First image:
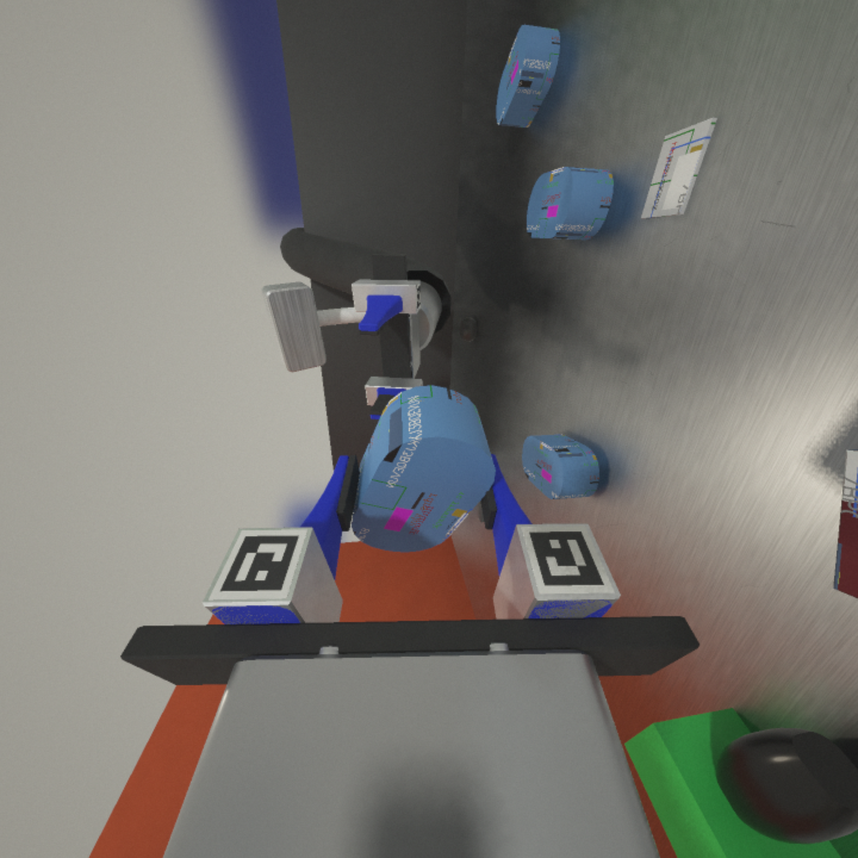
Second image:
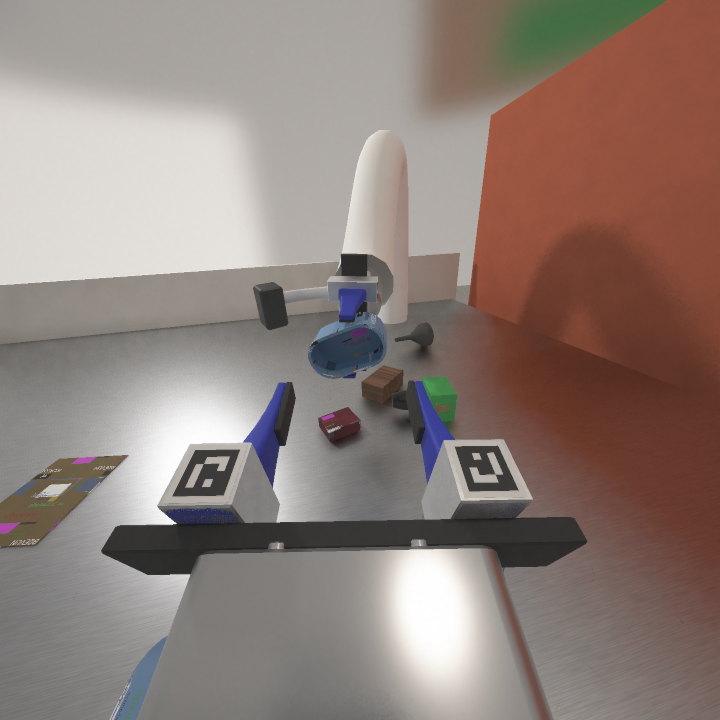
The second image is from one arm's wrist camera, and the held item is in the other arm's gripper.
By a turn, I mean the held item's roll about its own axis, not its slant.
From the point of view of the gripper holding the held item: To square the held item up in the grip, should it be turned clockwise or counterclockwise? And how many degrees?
24.0 degrees counterclockwise
